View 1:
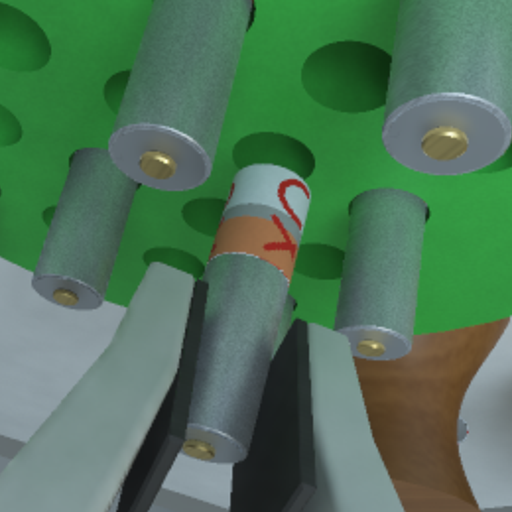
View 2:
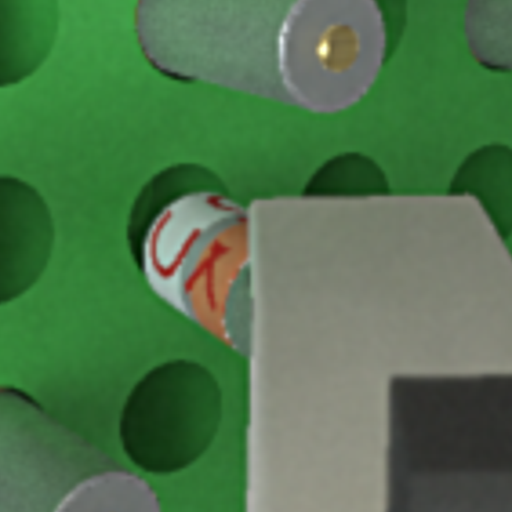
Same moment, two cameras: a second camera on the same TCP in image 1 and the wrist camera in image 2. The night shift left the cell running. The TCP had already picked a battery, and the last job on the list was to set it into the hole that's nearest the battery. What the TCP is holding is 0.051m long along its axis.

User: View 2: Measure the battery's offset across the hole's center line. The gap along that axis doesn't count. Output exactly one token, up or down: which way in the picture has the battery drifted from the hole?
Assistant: down
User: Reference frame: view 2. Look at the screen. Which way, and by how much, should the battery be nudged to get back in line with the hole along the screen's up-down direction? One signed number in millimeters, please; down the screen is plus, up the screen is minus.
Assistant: -2 mm
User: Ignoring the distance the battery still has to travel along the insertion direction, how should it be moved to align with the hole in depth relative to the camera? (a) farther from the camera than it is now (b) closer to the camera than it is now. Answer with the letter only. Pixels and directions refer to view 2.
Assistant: a
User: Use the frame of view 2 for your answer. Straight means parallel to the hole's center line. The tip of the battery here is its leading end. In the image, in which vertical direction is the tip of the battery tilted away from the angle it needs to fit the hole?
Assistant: Up
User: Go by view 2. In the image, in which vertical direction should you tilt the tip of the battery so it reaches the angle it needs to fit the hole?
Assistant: Down
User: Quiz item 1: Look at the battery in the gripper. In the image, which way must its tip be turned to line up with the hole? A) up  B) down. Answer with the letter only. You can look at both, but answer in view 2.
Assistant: B
